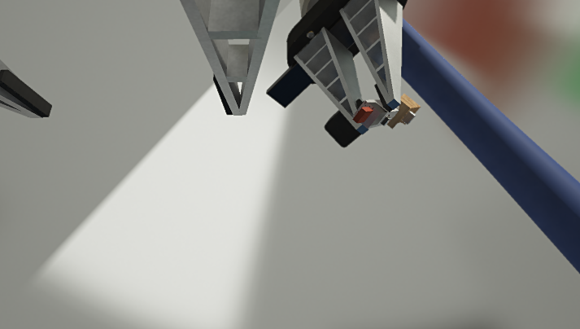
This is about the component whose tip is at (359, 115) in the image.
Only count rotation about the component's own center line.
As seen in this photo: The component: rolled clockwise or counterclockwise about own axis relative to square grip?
counterclockwise

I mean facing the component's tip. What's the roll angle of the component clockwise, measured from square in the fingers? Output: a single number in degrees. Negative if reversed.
-11

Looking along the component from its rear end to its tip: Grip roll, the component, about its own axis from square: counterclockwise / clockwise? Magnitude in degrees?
clockwise, 11°

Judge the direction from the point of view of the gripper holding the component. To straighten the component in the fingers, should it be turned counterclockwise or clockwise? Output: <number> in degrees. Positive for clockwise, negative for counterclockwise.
-11
